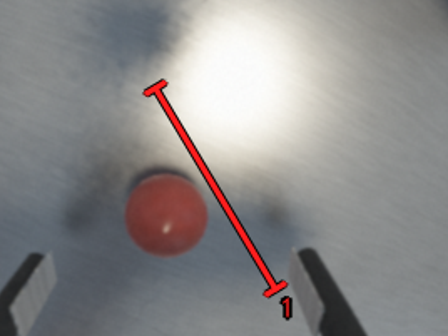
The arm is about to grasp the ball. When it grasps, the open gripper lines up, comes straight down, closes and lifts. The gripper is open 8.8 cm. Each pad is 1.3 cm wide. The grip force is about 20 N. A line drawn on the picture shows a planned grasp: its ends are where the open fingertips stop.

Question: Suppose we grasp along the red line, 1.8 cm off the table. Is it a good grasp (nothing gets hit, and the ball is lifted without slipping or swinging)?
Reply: No.
